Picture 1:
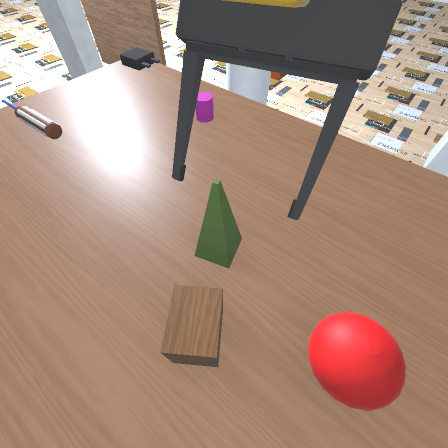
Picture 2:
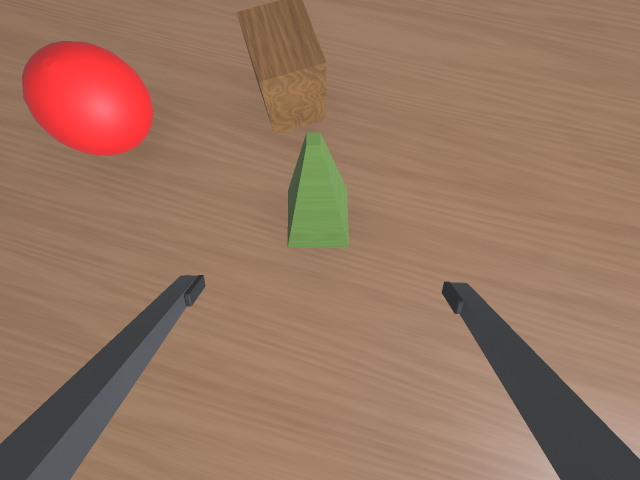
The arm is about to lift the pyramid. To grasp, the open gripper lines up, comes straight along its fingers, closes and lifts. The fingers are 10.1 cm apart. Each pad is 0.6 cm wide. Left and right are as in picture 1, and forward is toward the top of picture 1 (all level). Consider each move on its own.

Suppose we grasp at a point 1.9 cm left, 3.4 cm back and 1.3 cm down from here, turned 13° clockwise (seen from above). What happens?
It's held firmly, and lifts cleanly.

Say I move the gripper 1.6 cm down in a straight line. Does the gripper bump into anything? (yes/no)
no

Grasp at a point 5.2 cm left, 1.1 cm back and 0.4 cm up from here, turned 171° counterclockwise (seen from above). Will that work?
No.

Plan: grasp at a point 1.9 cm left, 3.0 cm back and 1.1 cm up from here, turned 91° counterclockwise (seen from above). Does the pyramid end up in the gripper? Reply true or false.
true

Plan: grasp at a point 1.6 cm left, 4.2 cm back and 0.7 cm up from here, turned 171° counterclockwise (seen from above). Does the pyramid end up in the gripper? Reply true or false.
true

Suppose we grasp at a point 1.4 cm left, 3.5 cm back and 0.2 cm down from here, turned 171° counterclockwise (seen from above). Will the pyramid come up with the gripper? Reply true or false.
true

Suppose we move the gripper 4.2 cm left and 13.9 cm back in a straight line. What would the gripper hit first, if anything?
Nothing

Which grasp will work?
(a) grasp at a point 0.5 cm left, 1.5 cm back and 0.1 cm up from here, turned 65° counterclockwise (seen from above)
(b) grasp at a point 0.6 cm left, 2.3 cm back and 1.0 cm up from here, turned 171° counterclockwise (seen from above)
(b)

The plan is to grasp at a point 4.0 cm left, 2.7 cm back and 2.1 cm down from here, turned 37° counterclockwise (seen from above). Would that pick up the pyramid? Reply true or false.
false

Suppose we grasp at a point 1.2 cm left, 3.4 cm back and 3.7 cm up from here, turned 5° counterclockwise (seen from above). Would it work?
Yes

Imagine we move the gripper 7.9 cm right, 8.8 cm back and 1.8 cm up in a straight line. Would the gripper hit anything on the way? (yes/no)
yes

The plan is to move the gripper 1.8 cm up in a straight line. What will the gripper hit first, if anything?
Nothing
